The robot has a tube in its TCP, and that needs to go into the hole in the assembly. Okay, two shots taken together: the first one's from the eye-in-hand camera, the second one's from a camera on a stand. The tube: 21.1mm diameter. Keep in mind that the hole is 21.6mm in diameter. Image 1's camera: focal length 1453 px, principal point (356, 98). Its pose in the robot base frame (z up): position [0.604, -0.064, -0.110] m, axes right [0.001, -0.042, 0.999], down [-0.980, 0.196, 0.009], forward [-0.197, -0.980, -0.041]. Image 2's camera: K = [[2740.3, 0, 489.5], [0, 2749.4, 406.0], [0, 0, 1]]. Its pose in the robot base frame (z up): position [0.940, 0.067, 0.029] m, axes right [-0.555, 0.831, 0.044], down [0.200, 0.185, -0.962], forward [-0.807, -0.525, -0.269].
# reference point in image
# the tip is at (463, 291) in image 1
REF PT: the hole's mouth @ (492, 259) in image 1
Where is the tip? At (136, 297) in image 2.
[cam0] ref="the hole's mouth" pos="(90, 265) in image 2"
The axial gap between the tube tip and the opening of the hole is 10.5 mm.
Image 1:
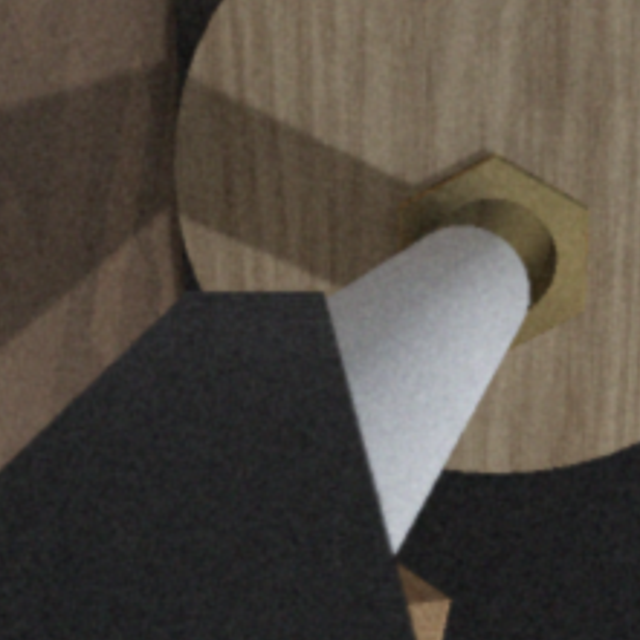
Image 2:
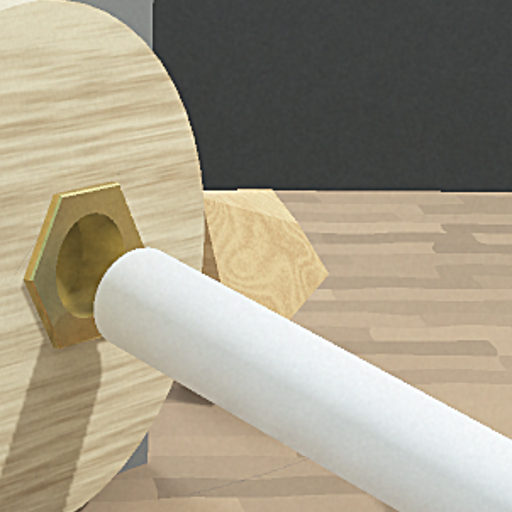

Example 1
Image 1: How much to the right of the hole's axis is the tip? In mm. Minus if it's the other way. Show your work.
Tip at (463, 291), hole at (492, 259)
Gap along the axis ≈ 10.5 mm
Pushed straight in, it lands at (461, 269)
Its miss has a component of 32.0 px to the left
Scale that way ≈ 5.98 px/mm
Offset = 32.0 / 5.98 = 5.4 mm
Answer: -5.4
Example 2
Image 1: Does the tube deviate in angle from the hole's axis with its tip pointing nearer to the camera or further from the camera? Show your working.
Tip at (463, 291)
50 mm back along its center line: (415, 341)
If it were straight, that would be at (474, 429)
The difference has a component of 87.8 px nearer to the camera
At about 7.29 px/mm, that's 87.8 / 7.29 = 12.0 mm
Its rear end leans asin(12.0 / 50) = 14° that way, so its tip points further from the camera
Answer: further
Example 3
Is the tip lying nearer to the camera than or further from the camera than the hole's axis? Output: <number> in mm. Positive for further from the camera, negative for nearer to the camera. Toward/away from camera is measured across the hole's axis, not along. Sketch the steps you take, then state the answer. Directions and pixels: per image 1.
Image 1: tip at (463, 291), hole at (492, 259)
Image 2: tip at (136, 297), hole at (90, 265)
Let g be the gap along the axis, d the offset away from image 1's camera, and s the offset to the right in image 1
s ≈ -5.3 mm
In image 1 it looks 4.3 mm out along the axis: 0.33 g + 0.94 d + 0.03 s = 4.3
In image 2 it looks 10.1 mm out along the axis: 0.78 g + 0.57 d - 0.25 s = 10.1
Solving: g = 10.5 mm, d = 1.1 mm
Answer: 1.1
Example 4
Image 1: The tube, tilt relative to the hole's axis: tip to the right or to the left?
right
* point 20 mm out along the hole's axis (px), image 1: (498, 303)
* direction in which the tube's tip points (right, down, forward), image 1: [0.19, 0.00, 0.98]
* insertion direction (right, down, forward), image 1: [0.04, -0.22, 0.97]
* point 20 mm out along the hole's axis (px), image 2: (168, 281)
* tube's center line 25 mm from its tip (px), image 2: (213, 340)
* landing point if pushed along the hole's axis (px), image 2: (96, 288)
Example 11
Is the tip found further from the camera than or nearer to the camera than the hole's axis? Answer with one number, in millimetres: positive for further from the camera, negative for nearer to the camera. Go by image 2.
3.1
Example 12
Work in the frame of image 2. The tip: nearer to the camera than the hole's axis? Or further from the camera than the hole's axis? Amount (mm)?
further, 3.1 mm
